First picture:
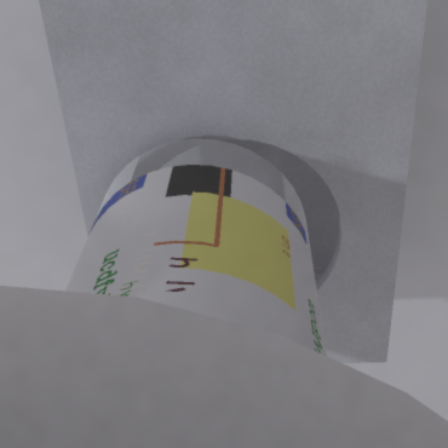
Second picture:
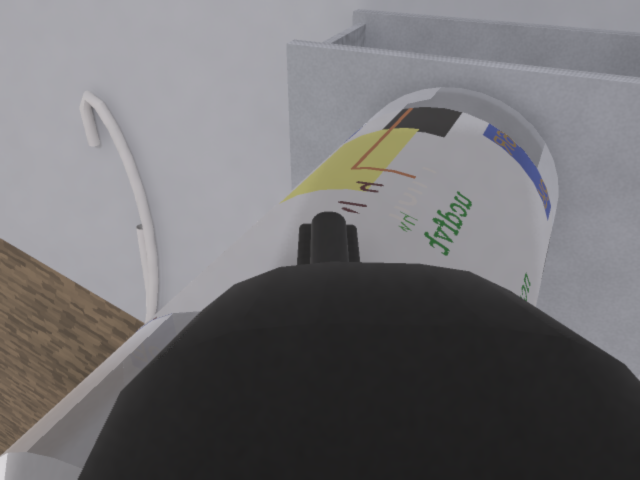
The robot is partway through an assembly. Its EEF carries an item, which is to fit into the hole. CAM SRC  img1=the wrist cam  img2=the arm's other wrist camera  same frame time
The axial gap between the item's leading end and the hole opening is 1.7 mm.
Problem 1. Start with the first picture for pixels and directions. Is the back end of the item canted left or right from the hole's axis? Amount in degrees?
0°
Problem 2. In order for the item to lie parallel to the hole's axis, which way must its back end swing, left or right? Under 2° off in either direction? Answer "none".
none
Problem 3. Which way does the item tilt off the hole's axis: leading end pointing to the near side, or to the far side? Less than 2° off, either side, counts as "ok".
ok
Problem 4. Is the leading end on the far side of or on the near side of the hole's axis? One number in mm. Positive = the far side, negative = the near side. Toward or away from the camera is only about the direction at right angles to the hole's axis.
-2
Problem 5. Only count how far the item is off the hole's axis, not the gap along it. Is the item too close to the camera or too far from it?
Too close
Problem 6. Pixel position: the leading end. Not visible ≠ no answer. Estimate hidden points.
[204, 233]
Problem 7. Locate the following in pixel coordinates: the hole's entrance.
[237, 239]
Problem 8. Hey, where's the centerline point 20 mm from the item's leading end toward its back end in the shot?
[199, 274]
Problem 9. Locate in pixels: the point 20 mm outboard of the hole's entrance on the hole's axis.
[236, 278]
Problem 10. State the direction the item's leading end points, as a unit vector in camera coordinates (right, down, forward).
[-0.01, -0.58, 0.81]
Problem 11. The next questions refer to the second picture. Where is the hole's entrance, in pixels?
[434, 210]
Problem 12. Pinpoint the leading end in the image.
[447, 187]
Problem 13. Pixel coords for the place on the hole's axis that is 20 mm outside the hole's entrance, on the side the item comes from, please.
[414, 246]
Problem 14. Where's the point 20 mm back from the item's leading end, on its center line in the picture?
[426, 222]
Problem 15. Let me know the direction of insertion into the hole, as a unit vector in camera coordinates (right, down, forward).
[0.41, -0.51, 0.75]
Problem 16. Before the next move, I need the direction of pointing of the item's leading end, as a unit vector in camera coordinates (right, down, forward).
[0.44, -0.51, 0.74]
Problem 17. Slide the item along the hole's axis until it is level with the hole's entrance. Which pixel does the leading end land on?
[449, 184]
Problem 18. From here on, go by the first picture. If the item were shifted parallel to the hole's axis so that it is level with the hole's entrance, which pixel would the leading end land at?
[204, 230]
